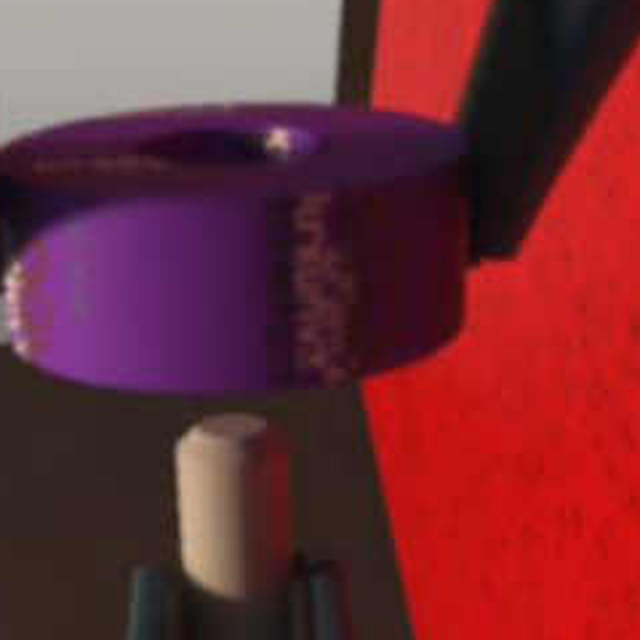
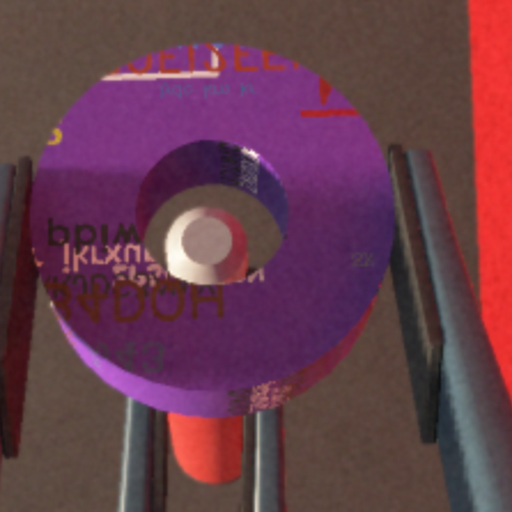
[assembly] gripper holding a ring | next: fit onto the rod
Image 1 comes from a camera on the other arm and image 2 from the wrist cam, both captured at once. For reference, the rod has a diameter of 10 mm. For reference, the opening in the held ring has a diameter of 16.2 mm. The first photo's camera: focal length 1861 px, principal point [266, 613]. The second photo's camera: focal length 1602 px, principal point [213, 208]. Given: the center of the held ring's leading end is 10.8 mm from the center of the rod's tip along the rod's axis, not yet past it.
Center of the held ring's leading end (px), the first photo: [238, 323]
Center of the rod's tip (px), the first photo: [231, 425]
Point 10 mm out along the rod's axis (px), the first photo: [226, 317]
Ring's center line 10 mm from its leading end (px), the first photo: [233, 206]
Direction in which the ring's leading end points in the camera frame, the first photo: [0.03, 0.90, 0.43]
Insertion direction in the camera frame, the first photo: [0.03, 0.90, 0.43]
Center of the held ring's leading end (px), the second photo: [213, 251]
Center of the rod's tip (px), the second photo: [206, 240]
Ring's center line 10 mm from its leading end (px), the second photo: [212, 225]
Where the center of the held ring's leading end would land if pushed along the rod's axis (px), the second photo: [213, 276]
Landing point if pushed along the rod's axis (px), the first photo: [243, 442]
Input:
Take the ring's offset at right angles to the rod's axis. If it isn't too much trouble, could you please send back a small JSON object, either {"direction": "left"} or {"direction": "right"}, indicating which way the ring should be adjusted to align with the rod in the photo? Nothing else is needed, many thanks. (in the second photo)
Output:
{"direction": "left"}
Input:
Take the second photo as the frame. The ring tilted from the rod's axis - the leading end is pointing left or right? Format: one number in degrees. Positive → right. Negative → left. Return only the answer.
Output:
0
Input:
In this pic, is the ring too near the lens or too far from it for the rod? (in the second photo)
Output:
Too near
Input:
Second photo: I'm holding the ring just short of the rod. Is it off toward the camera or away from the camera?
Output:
It's off toward the camera.
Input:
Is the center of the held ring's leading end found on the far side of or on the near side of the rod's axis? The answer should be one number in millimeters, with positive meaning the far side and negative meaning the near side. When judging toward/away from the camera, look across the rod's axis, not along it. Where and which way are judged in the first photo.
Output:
-5
